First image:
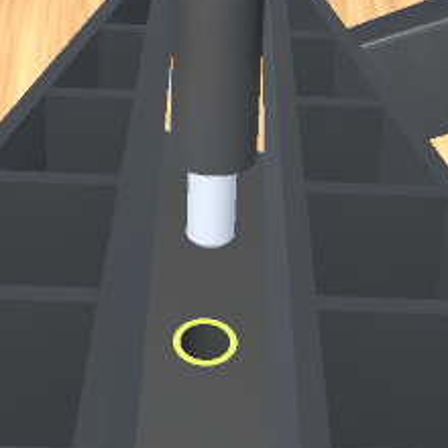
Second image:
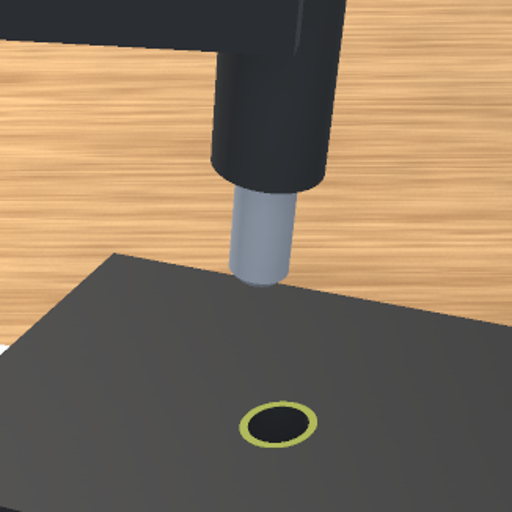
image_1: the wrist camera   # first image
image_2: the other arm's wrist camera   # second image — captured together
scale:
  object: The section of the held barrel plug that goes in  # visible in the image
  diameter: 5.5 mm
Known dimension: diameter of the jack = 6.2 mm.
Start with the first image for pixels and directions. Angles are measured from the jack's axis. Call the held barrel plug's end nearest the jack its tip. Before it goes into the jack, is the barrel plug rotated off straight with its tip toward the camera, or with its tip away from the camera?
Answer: It's rotated with its tip toward the camera.
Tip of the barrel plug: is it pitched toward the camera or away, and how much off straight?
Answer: Toward, 11°
